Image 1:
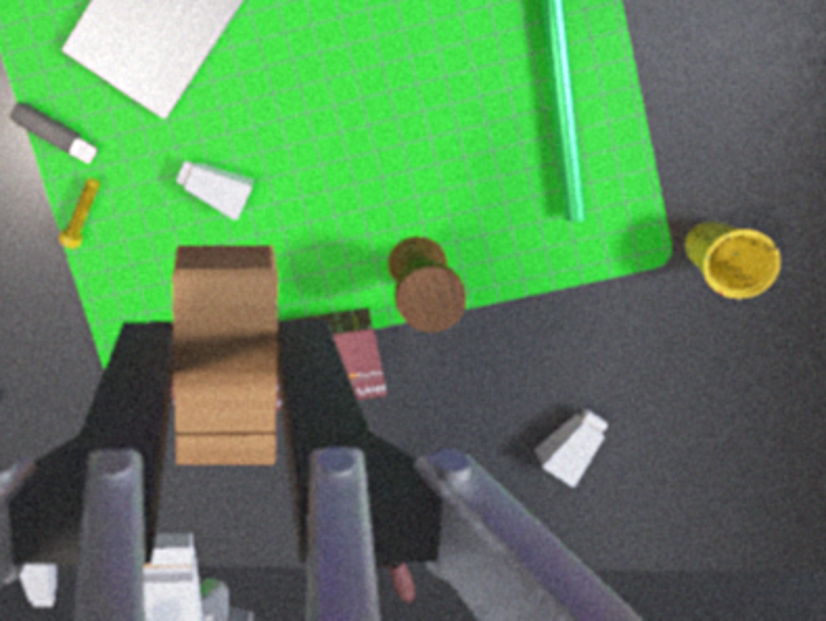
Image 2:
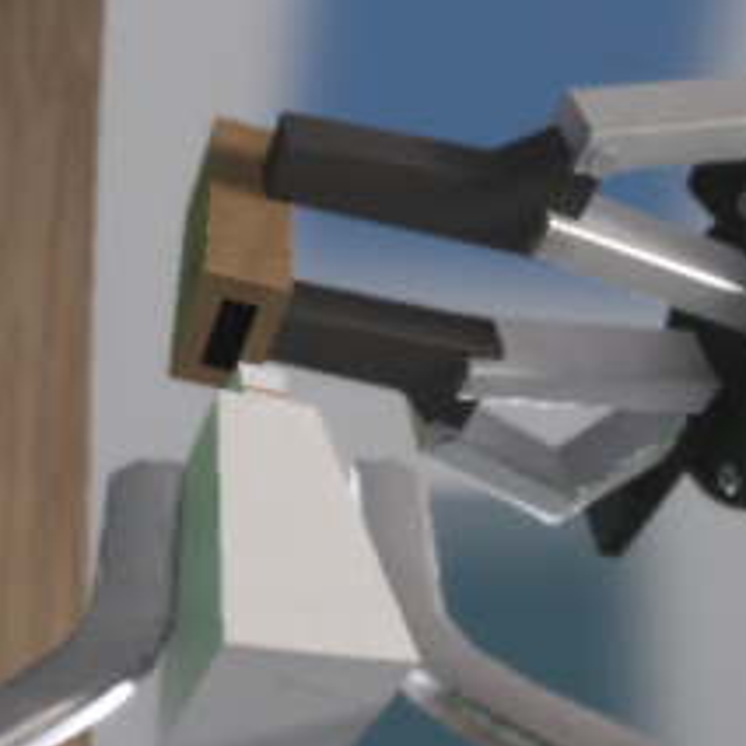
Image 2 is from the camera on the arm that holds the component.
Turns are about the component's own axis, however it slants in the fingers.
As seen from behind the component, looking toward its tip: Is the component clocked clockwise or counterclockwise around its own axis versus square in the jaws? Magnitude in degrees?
20° clockwise
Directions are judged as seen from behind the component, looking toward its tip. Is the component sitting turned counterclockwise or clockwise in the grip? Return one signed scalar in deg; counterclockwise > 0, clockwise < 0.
-20
